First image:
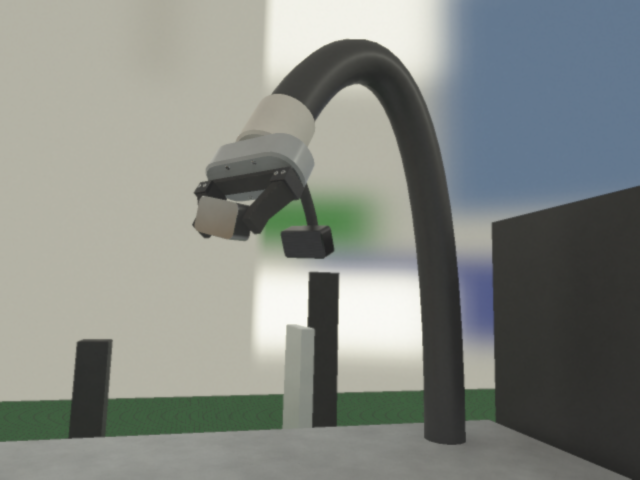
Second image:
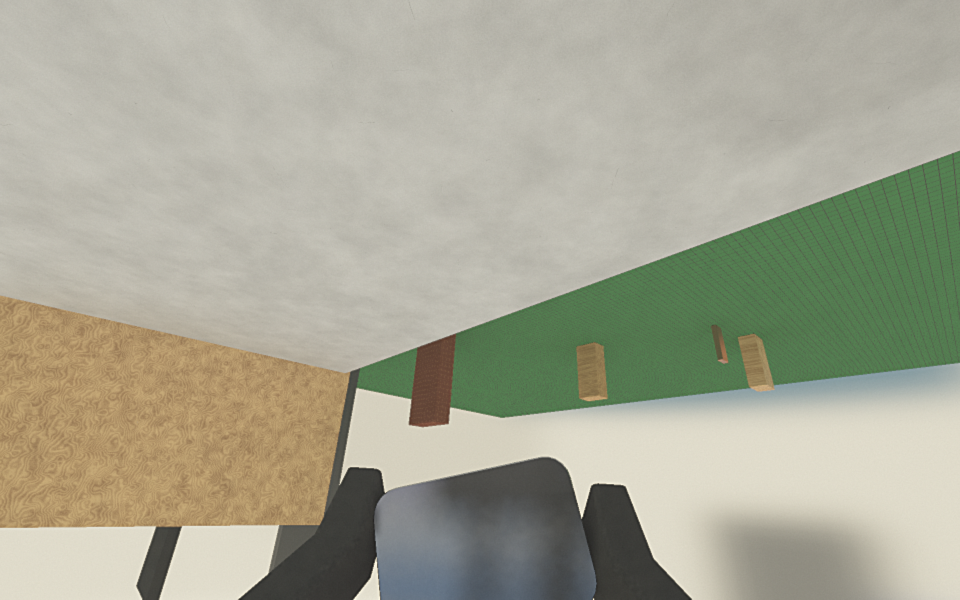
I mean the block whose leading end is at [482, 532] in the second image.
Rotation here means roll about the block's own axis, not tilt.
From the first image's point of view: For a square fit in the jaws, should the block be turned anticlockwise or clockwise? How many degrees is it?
anticlockwise, 15°

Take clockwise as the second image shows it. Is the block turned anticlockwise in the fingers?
yes

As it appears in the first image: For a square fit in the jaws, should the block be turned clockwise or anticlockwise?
anticlockwise

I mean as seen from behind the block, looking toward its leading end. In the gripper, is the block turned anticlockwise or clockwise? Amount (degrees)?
anticlockwise, 15°
